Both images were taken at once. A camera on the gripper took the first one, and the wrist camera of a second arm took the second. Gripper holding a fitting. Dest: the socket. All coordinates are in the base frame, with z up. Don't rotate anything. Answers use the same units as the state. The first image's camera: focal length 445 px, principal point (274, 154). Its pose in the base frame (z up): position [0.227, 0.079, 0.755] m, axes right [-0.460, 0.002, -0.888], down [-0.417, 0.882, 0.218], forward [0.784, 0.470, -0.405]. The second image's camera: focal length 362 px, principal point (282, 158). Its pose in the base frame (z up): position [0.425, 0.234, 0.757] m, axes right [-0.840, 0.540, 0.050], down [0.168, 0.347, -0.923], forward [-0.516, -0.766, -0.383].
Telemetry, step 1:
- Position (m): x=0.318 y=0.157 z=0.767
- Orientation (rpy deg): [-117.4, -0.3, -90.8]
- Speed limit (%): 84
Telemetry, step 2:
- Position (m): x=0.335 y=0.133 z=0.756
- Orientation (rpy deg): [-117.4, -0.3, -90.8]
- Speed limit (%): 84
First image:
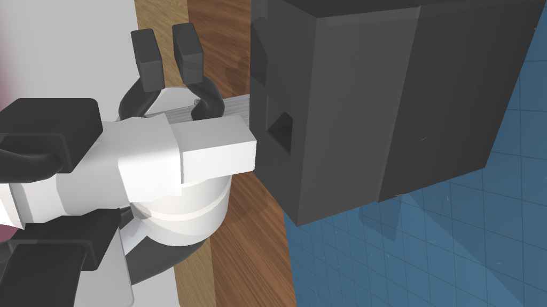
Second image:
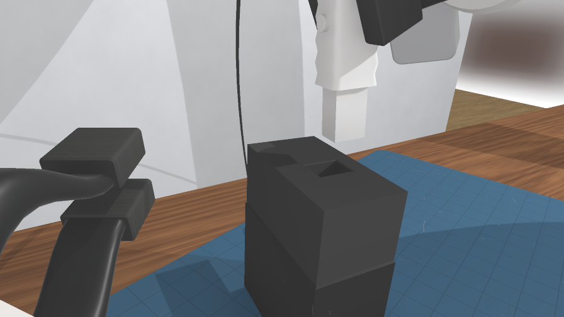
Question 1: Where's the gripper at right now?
x=0.335 y=0.133 z=0.756

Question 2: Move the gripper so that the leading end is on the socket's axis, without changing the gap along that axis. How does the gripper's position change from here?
x=0.005 y=0.000 z=0.000

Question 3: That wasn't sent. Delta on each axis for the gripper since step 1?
x=0.017 y=-0.024 z=-0.011

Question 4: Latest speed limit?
84%

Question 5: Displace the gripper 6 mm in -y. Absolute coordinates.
x=0.335 y=0.127 z=0.756
